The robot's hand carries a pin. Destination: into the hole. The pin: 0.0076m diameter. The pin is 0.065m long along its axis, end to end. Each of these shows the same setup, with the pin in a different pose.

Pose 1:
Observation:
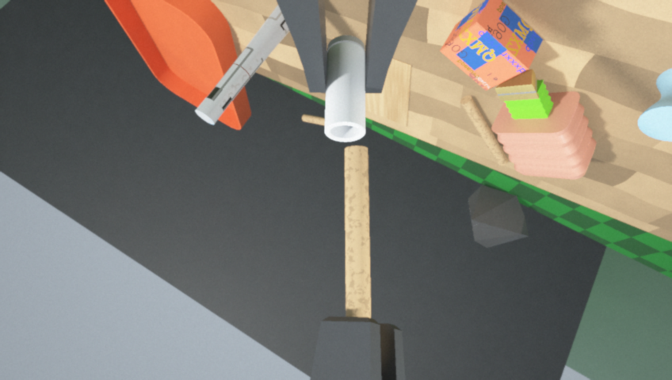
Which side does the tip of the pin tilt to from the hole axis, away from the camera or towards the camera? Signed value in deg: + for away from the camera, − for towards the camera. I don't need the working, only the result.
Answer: -9

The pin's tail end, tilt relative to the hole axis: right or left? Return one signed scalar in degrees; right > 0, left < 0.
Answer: +1

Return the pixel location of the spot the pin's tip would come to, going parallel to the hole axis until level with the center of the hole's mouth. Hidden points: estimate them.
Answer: (356, 137)

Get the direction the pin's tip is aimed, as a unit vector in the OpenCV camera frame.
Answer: [-0.01, -0.98, 0.19]

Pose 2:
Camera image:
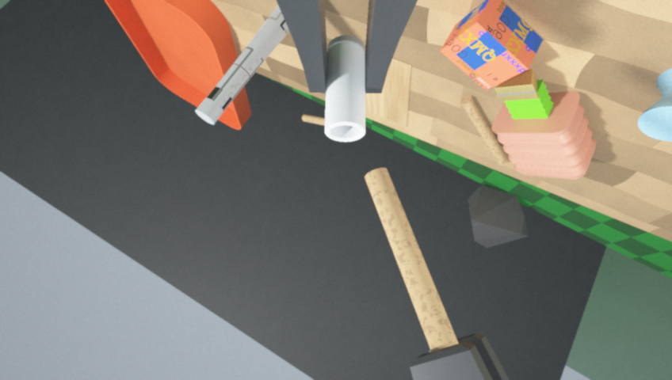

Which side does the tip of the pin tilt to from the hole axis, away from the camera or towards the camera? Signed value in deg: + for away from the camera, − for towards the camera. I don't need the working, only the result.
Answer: +2

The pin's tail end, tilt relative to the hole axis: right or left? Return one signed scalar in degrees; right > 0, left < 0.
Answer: +19

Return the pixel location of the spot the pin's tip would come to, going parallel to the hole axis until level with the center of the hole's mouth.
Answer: (375, 137)

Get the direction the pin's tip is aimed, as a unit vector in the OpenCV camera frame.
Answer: [-0.31, -0.88, 0.36]

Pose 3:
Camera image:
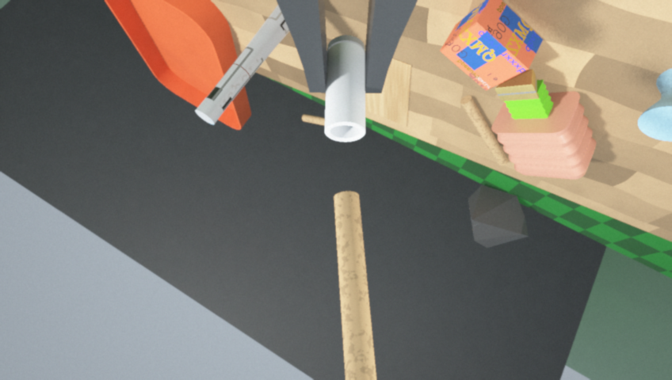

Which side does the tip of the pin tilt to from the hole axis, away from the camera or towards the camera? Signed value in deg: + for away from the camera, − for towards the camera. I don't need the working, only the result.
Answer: +7

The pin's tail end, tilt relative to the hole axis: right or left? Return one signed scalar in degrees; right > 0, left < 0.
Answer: +5

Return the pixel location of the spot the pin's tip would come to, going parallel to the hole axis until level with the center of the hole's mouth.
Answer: (347, 132)

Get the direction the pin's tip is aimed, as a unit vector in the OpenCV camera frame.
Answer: [-0.07, -0.89, 0.44]

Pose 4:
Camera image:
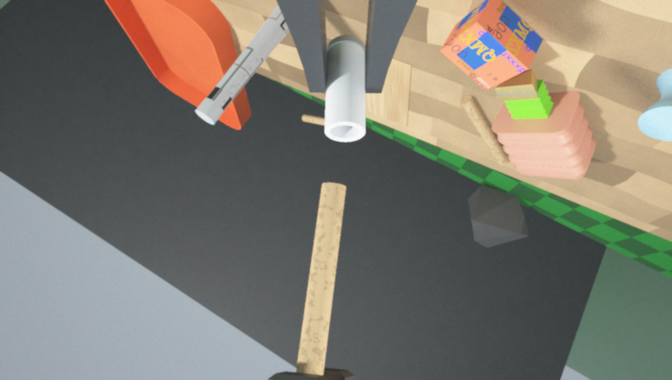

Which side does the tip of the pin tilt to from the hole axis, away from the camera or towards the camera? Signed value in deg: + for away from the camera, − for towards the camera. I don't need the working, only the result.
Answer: -6

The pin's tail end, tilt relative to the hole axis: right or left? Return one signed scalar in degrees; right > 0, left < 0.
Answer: -6

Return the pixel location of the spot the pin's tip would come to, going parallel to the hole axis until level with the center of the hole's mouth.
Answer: (335, 135)

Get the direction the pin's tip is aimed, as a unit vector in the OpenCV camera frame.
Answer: [0.12, -0.96, 0.24]
